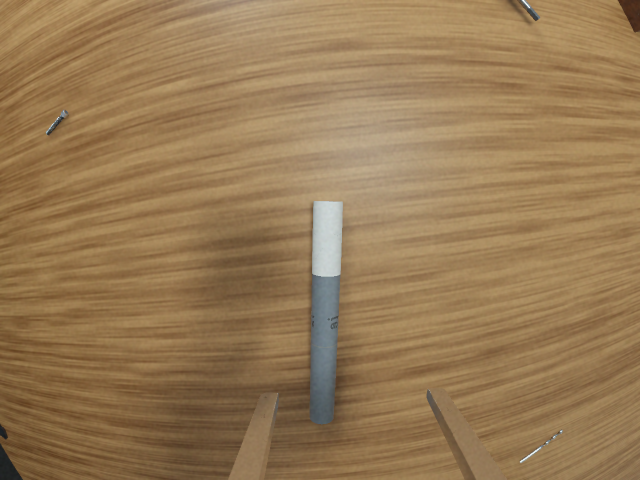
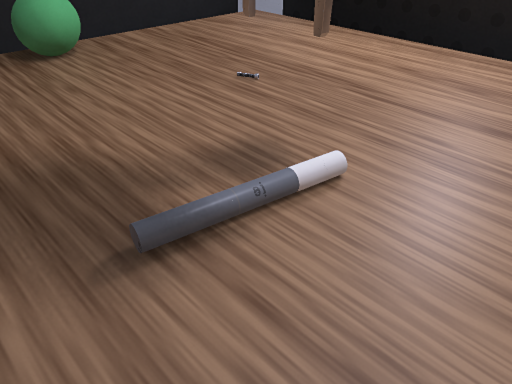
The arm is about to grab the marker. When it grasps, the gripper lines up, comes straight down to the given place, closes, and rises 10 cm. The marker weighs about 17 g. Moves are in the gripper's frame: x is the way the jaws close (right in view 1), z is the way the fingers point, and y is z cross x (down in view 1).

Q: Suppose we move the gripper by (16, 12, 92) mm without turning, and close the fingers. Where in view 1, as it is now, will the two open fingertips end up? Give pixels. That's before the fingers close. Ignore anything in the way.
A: (325, 324) and (405, 322)

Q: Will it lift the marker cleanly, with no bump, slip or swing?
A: No

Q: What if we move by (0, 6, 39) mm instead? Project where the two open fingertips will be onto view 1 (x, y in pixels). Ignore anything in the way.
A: (289, 356) and (400, 354)

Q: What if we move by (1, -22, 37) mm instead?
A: (290, 297) and (408, 295)

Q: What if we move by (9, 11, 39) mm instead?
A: (311, 367) and (418, 363)

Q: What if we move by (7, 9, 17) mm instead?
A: (304, 390) and (429, 385)

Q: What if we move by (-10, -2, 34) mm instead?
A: (264, 344) and (381, 344)

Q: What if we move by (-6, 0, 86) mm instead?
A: (287, 307) and (372, 306)

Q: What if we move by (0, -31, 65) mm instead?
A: (293, 261) and (393, 260)

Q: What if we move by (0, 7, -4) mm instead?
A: (278, 423) and (427, 418)
